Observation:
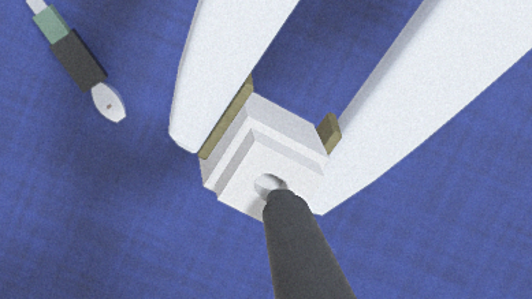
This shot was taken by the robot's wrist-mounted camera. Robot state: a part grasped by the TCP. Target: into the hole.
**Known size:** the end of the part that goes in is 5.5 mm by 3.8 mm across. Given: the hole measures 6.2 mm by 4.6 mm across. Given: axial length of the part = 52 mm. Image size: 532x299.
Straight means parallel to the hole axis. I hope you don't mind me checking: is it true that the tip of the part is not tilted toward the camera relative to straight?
No
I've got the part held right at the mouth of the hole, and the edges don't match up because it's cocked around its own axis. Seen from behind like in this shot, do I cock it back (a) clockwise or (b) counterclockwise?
a
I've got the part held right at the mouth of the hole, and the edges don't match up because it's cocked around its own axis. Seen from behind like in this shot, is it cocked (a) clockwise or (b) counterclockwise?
b
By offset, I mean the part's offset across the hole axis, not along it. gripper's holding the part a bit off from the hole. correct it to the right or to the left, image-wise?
to the left
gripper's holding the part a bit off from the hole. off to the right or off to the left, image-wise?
to the right
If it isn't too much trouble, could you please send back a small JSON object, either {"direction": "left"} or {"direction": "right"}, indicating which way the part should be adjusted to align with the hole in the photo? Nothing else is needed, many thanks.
{"direction": "left"}
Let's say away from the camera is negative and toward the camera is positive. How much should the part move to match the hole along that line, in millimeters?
+1.0 mm
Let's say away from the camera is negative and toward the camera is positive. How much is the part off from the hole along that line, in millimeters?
-1.0 mm
